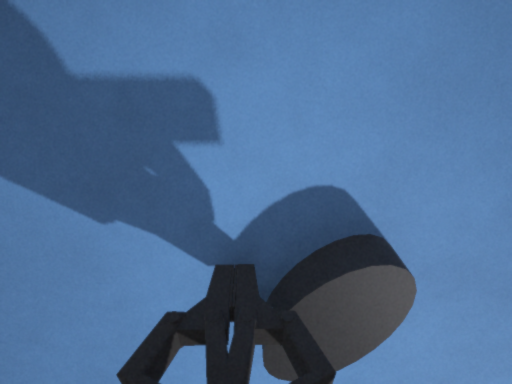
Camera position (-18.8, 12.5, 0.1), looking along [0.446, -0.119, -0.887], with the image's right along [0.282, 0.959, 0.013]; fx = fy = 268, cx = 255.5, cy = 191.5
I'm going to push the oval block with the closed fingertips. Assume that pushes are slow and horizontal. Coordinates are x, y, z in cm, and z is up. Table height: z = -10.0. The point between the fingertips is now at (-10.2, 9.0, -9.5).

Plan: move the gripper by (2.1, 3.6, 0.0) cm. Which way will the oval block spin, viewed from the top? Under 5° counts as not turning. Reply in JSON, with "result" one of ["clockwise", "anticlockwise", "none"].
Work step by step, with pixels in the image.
The push goes from (235, 272) to (316, 287).
In the image, it goes mostly right.
The center of mass is at (327, 312). Projected to the push's height, it's at (325, 304).
The push's line passes above the center of mass.
Pushing right, above the center of mass, turns it clockwise.
Answer: {"result": "clockwise"}
